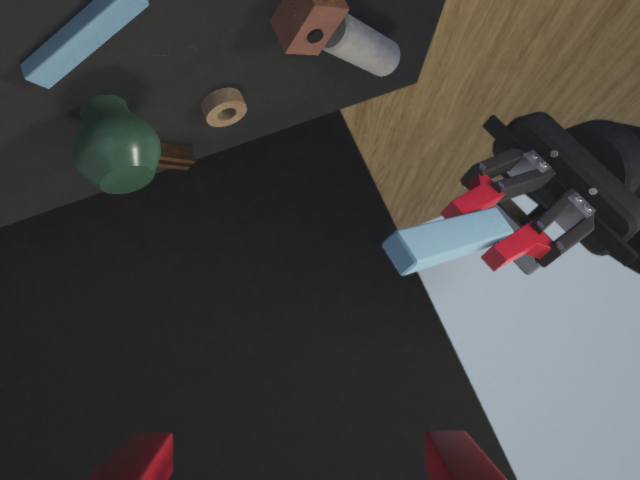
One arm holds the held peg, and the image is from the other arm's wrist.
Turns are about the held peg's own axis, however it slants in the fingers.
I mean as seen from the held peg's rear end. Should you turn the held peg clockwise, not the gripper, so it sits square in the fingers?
Yes
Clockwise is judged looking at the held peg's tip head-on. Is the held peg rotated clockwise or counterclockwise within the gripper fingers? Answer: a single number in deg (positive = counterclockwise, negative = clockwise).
-5
